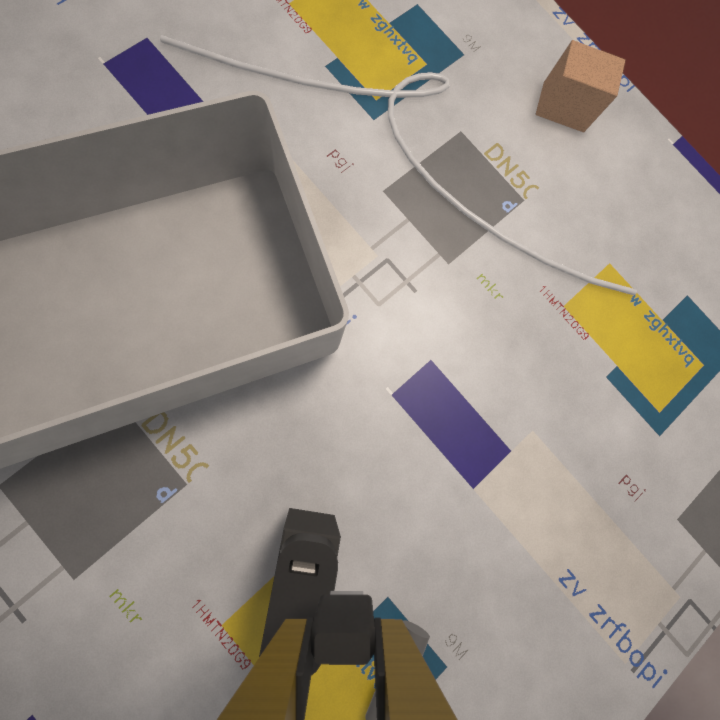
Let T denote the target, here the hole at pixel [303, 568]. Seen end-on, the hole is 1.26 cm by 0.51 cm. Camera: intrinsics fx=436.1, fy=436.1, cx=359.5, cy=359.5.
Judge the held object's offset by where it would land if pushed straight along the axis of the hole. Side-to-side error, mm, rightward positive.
15.6 mm

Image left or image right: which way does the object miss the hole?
Image right

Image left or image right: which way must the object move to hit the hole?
Image left

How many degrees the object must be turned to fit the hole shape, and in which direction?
9° clockwise

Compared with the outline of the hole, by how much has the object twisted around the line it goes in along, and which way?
Anticlockwise, 9°.

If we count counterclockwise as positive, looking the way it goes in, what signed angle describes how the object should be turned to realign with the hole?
-9°

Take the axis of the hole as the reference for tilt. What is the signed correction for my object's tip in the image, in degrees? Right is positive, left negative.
-6°

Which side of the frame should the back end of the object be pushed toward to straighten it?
Right

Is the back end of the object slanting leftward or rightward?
It slants leftward.

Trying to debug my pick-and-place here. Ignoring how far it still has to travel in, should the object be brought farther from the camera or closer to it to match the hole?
Closer

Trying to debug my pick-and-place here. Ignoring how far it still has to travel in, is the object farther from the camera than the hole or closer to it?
Farther

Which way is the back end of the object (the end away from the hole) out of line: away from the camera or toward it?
Toward it

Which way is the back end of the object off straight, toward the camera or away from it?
Toward the camera, by 4°.

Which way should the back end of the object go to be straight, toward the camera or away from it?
Away from the camera, by 4°.
